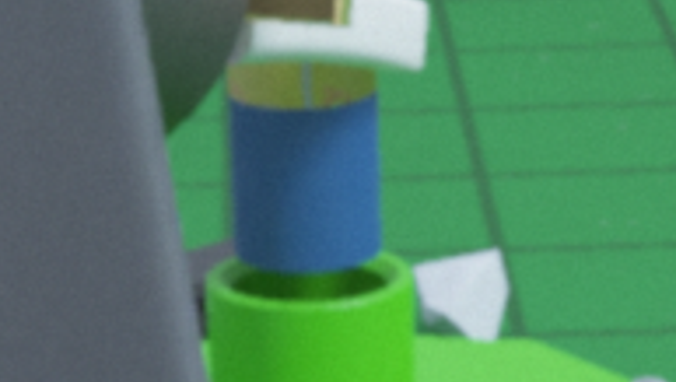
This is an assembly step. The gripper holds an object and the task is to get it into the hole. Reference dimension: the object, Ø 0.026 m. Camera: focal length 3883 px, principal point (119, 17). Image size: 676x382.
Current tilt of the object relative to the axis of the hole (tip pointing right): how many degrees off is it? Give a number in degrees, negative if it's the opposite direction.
0

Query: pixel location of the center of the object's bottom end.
(307, 251)

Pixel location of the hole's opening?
(309, 274)

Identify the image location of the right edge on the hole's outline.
(388, 272)

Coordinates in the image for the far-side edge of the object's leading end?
(307, 229)

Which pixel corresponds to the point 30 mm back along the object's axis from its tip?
(302, 86)

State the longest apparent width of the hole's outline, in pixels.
158 px

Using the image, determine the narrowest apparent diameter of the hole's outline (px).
48 px

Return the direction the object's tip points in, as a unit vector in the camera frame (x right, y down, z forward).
[0.04, 0.97, 0.24]

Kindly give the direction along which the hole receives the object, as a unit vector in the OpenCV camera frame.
[0.04, 0.97, 0.24]

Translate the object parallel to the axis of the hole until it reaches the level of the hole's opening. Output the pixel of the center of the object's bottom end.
(308, 275)
